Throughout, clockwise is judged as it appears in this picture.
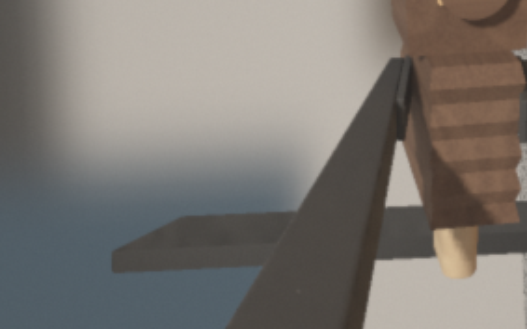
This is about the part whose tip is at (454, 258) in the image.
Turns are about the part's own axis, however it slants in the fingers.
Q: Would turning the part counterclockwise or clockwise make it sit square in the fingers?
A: clockwise
